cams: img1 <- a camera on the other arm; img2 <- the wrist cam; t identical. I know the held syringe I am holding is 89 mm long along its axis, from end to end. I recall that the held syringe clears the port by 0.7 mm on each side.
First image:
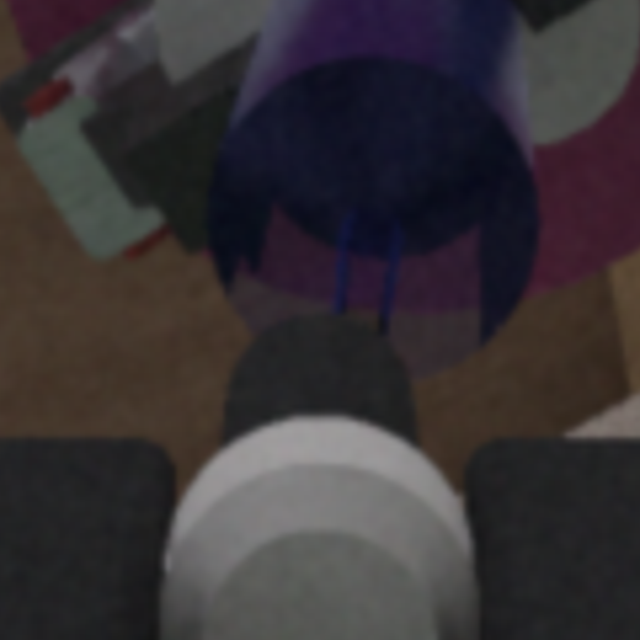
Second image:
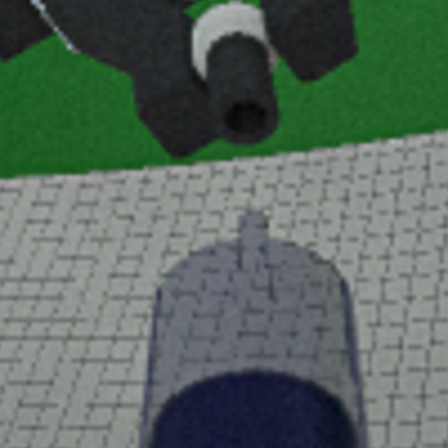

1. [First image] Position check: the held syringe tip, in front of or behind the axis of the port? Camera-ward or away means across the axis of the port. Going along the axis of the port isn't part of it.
behind
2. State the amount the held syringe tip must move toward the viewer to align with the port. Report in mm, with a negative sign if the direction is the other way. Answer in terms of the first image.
+2.3
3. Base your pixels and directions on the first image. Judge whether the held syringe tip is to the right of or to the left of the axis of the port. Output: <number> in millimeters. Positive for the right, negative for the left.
+2.0
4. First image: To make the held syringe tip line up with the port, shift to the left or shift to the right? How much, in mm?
2.0 mm left
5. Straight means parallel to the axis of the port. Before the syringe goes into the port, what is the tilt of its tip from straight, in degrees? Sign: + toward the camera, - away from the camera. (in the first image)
-3°
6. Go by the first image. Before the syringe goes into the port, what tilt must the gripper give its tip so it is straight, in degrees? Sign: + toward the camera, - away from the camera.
+3°
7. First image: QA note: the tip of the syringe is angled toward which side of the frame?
Left
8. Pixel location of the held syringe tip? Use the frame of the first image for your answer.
(359, 330)
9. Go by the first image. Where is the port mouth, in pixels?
(319, 407)
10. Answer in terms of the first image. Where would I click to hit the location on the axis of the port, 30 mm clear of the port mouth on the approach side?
(319, 226)
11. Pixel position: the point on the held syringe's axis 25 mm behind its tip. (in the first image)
(376, 186)
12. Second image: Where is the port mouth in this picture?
(245, 117)
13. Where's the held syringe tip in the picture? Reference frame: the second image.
(253, 219)
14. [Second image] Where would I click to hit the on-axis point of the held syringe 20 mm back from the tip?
(253, 325)
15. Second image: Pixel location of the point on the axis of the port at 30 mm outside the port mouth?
(266, 255)
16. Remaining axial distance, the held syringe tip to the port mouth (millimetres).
18.3 mm
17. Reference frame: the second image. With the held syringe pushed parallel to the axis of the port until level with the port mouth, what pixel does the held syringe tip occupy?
(241, 138)
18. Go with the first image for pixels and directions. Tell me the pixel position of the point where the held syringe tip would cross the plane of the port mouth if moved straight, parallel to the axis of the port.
(366, 459)
